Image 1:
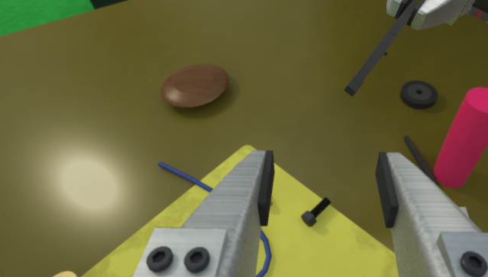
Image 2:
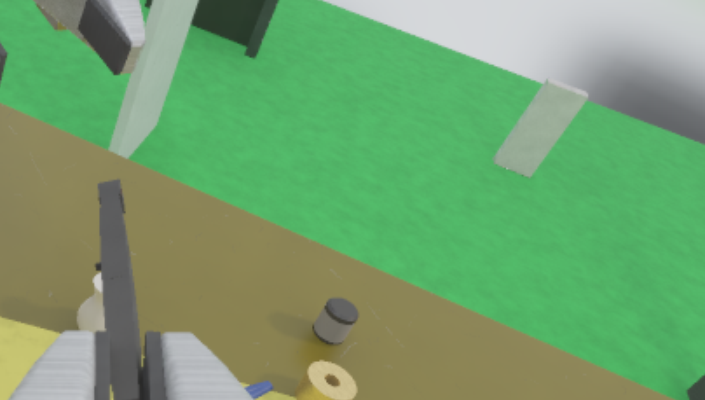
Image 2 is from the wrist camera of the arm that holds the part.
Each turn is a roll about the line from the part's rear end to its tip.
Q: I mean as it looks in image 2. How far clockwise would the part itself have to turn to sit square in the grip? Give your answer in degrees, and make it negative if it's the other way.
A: 13
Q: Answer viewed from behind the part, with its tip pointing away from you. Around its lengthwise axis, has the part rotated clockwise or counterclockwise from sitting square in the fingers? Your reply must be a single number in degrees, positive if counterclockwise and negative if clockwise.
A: 13
